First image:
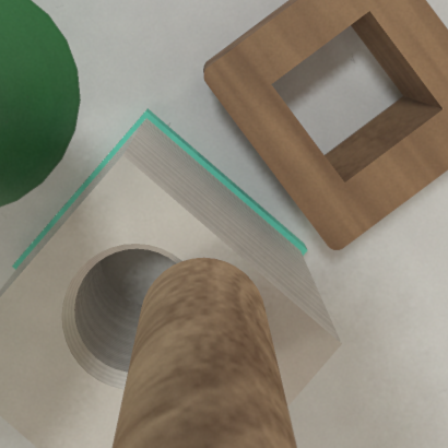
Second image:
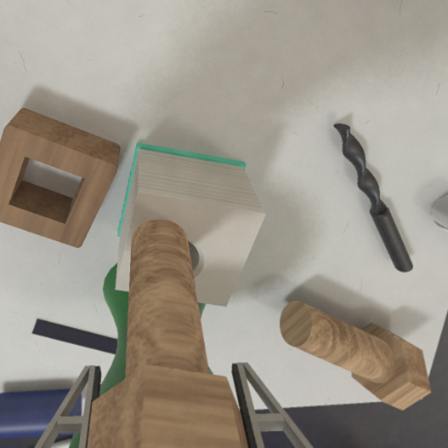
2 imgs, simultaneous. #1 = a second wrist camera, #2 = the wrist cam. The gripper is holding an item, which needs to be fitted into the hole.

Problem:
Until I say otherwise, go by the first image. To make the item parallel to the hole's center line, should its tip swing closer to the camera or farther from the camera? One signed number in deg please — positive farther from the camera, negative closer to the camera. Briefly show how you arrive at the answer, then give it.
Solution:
If it were straight, the item would be seen about 33° from end-on
It's seen about 33° from end-on
Its tail end leans 33 - 33 = 0°
Answer: 0
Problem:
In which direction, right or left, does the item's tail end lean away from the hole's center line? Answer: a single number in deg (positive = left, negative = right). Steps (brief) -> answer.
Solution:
Tip at (203, 320)
20 mm back along its center line: (204, 404)
If it were straight, that would be at (203, 404)
The difference has a component of 0.8 px right
At about 6.43 px/mm, that's 0.8 / 6.43 = 0.1 mm
Its tail end leans asin(0.1 / 20) = 0° that way
Answer: 0
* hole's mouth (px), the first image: (135, 317)
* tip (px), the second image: (159, 242)
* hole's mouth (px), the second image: (172, 262)
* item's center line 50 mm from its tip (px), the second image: (166, 355)
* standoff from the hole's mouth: 0.2 mm
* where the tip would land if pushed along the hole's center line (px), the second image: (159, 241)
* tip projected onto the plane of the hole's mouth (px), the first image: (203, 319)
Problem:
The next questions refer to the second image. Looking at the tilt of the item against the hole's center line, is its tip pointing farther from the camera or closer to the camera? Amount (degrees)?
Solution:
0 degrees
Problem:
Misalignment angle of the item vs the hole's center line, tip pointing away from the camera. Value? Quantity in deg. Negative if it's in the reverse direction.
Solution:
0
